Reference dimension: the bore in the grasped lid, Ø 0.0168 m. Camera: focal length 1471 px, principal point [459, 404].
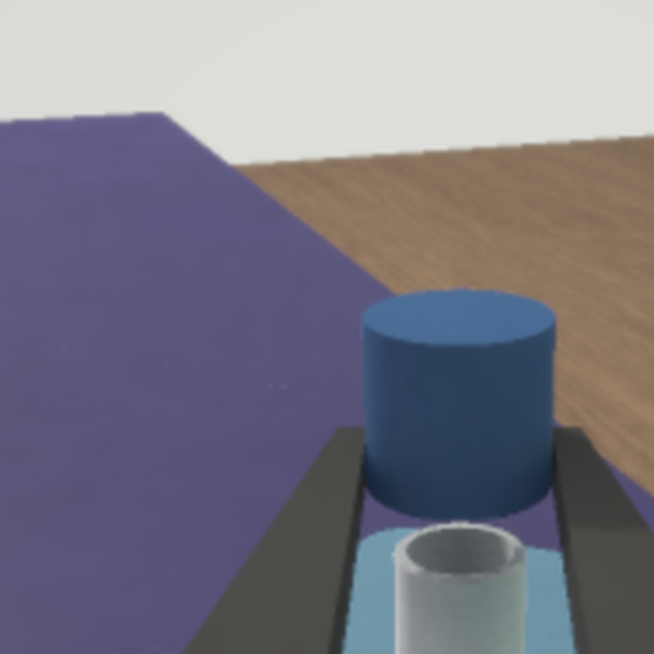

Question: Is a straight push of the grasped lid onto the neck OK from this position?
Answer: Yes. It's lined up and straight, so push it straight on.

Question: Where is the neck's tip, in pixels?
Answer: [460, 550]

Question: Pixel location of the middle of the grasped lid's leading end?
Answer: [459, 484]

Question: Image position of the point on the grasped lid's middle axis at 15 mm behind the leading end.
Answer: [459, 358]

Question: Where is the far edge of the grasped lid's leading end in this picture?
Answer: [459, 449]

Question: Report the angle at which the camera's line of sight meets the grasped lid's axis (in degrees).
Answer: 67°

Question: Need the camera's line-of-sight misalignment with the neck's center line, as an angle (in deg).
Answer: 64°

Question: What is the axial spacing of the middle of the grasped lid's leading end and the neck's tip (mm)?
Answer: 8.4 mm

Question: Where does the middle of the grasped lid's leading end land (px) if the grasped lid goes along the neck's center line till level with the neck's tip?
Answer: [459, 550]
